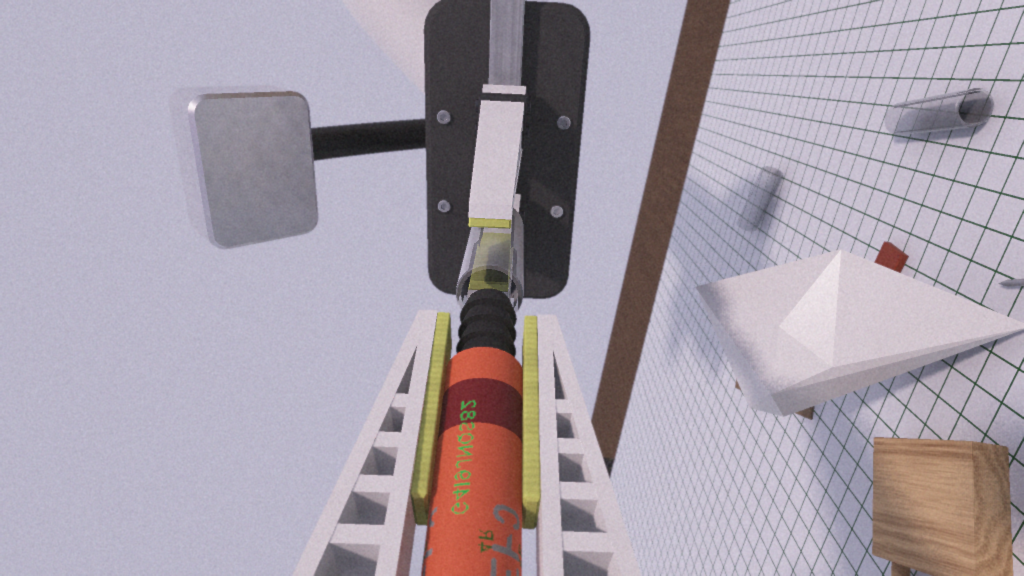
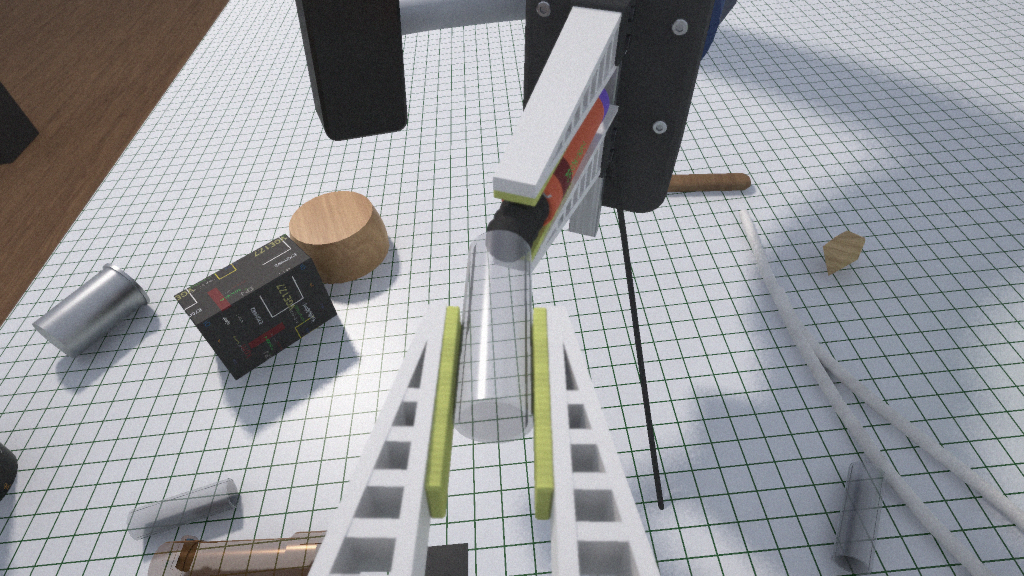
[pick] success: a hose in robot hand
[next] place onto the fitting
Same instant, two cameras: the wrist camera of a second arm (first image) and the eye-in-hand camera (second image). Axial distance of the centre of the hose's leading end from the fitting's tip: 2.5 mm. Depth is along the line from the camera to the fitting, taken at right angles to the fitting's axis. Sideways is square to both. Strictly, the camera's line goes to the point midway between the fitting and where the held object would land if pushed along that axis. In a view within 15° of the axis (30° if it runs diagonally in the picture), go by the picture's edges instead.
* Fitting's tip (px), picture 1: (489, 304)
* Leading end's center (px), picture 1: (489, 295)
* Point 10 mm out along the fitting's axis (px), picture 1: (491, 270)
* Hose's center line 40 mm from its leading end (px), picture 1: (497, 230)
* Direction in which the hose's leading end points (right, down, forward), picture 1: [-0.02, 0.42, -0.91]
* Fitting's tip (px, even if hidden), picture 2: (503, 247)
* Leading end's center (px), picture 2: (499, 253)
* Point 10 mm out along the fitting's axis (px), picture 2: (487, 275)
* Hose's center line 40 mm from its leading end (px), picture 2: (493, 407)
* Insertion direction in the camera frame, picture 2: [0.33, -0.65, 0.69]
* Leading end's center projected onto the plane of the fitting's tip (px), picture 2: (503, 246)
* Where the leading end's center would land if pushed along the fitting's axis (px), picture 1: (488, 304)
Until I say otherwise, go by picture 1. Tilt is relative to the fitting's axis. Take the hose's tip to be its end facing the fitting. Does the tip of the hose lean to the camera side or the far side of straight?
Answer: It leans to the camera side, by 18.8°.
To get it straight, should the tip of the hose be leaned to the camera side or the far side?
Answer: Lean it 18.8° to the far side.
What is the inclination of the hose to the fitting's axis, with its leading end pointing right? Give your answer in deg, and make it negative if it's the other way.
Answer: -1.4
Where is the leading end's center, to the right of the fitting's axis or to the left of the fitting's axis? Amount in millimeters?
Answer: 0 mm
